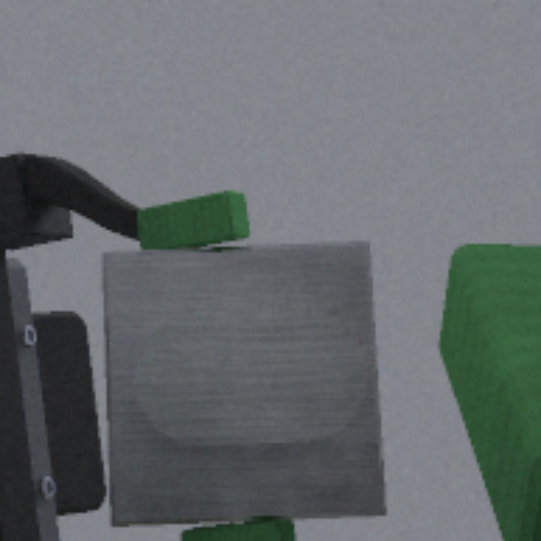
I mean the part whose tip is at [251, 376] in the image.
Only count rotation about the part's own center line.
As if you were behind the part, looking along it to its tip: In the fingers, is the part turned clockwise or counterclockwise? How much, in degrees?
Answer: Counterclockwise, 5.7°

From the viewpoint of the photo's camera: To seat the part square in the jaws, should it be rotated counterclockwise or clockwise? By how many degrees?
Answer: Counterclockwise, 5.7°

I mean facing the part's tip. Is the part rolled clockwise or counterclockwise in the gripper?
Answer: Clockwise
